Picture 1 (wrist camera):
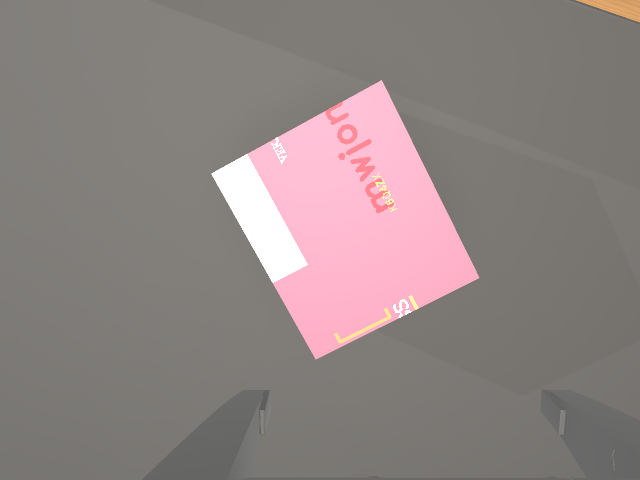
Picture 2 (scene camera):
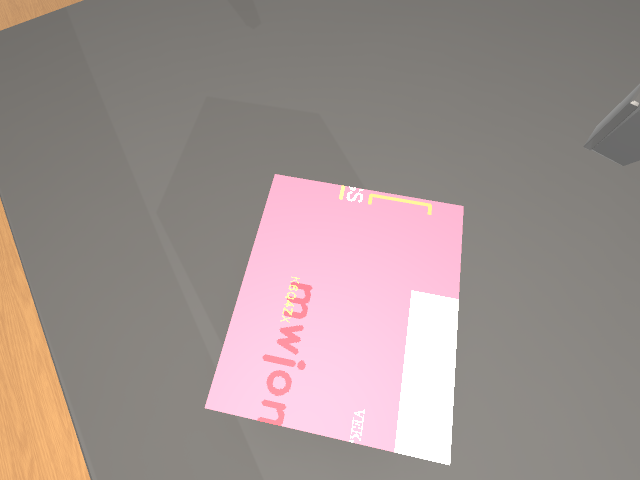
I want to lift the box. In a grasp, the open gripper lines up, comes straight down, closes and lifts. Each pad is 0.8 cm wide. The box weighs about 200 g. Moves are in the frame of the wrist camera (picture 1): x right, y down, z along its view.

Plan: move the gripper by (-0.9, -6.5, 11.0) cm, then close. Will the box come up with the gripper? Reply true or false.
false

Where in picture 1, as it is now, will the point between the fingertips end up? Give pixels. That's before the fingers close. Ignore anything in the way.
(354, 219)

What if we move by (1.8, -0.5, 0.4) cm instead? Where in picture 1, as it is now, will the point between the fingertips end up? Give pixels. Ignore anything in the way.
(456, 383)

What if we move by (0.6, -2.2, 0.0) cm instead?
(422, 335)
